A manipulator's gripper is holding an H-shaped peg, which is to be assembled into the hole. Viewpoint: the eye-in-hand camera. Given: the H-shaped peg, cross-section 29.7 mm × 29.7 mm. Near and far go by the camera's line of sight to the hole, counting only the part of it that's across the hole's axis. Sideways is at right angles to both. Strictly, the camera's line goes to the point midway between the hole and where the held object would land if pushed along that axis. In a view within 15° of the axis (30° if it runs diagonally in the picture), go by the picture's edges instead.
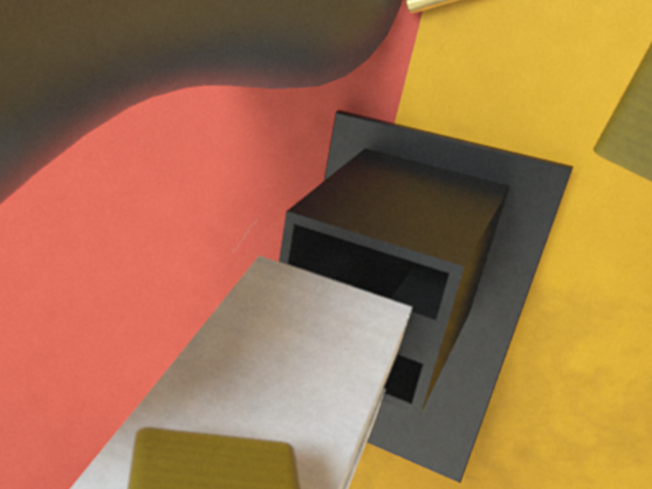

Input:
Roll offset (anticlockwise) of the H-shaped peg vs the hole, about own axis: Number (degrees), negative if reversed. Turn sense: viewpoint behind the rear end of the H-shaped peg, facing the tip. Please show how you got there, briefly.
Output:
Across its tip, its midline runs from (249, 315) to (391, 368)
Matched to the hole, that would run from (248, 318) to (392, 365)
So it's rolled about 3° clockwise
Answer: -3
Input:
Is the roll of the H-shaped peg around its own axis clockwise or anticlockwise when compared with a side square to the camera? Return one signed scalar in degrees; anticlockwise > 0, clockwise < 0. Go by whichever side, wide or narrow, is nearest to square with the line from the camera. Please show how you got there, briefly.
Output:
Across its tip, its midline runs from (249, 315) to (391, 368)
Square to the camera, that would run from (252, 303) to (386, 379)
So it's rolled about 12° anticlockwise
Answer: 12
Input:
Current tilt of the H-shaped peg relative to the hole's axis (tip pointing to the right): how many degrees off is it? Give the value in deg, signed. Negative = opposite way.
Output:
-6
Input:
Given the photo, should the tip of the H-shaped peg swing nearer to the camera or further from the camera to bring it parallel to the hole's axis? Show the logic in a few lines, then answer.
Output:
If it were straight, the H-shaped peg would be seen about 38° from end-on
It's seen about 40° from end-on
Its rear end leans 40 - 38 = 2° further from the camera, so its tip points nearer to the camera
Answer: further
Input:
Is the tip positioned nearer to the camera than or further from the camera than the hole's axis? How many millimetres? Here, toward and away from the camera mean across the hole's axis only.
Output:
further, 6.1 mm
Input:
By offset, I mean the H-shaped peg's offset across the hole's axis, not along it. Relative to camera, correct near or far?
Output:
Near
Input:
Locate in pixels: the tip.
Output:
(318, 341)
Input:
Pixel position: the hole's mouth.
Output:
(353, 314)
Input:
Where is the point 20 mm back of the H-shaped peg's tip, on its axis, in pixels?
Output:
(282, 405)
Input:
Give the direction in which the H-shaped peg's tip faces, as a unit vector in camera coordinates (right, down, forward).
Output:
[0.43, -0.47, 0.77]
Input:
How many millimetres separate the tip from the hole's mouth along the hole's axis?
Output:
5.7 mm
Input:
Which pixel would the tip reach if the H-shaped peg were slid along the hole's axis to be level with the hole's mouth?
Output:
(329, 327)
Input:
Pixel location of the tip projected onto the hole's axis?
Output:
(343, 328)
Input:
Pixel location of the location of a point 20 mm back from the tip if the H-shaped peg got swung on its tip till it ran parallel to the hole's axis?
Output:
(274, 395)
